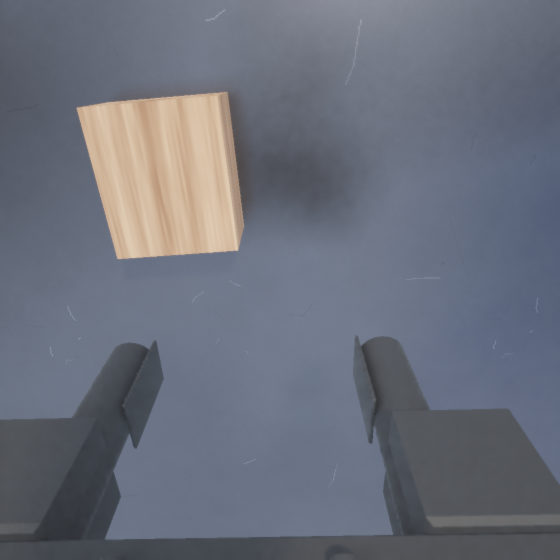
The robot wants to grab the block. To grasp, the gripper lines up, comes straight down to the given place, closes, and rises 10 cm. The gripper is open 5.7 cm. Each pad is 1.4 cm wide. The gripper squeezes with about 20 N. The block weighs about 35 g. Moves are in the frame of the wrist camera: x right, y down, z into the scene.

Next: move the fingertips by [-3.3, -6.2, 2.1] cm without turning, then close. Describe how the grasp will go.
It's held firmly, and lifts cleanly.

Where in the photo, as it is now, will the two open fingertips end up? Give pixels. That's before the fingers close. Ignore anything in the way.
[81, 167] and [246, 161]

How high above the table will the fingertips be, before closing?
1.8 cm
